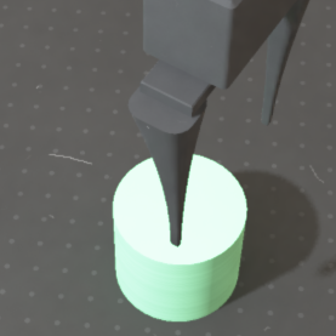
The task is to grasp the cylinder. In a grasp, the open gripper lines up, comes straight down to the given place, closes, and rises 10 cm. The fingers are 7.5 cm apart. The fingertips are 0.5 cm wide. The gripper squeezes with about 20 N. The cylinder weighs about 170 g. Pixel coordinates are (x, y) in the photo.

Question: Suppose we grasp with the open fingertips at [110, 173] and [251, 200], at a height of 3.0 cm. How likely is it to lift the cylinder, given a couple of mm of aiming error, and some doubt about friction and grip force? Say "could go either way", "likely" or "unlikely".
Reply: unlikely
